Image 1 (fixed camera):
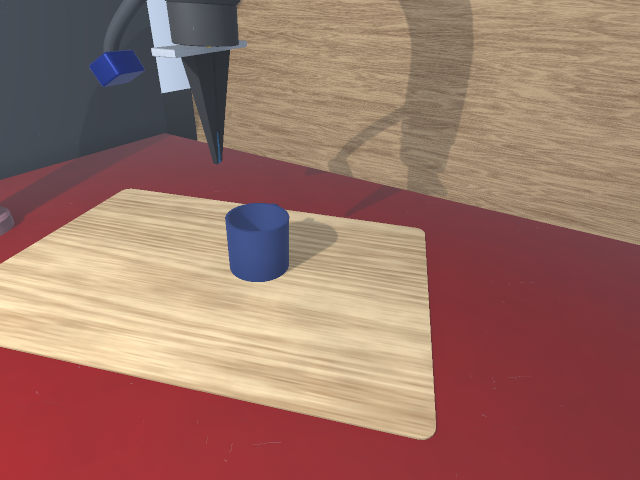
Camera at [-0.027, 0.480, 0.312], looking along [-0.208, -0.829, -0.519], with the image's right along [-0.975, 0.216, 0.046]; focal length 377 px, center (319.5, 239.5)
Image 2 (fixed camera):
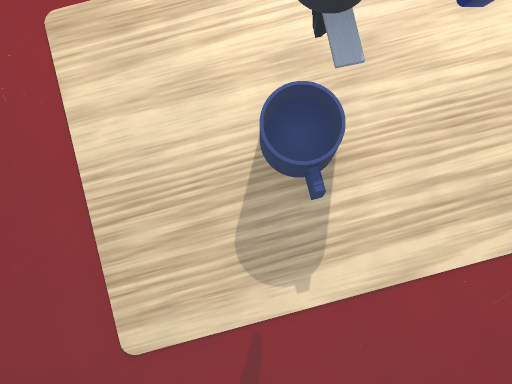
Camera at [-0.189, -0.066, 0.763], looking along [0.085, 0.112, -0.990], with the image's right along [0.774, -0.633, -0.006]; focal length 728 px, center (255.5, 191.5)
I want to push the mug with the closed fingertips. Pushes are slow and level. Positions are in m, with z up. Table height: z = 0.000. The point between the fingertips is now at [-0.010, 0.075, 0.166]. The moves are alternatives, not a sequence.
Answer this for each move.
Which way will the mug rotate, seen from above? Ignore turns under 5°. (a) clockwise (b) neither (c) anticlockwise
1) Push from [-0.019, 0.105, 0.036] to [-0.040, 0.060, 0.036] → b
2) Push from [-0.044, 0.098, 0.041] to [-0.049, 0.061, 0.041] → b
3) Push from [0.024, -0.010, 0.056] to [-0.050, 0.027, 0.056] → b
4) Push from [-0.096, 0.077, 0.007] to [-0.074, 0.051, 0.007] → b
